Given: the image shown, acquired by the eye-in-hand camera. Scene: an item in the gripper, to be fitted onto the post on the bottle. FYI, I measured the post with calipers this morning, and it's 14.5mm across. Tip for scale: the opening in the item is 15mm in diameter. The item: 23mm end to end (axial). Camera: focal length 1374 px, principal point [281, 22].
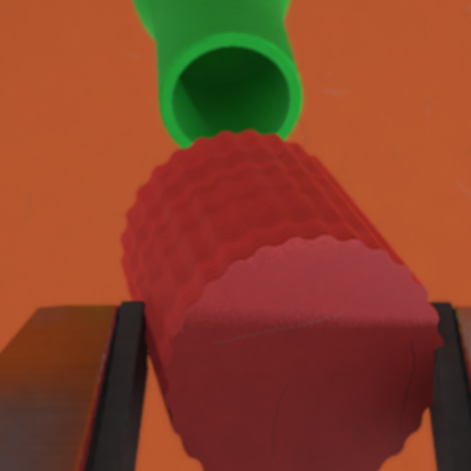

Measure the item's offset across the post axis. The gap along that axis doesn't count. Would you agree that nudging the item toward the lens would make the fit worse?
No
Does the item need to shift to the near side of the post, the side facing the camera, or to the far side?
near
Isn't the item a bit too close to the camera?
No
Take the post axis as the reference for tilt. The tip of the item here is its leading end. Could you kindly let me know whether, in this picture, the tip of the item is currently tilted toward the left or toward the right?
The tip is tilted toward the left.
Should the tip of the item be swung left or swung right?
It should be swung right.
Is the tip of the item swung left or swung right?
It's swung left.
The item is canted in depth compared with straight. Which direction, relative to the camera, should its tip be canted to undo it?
Toward the camera
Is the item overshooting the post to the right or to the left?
left
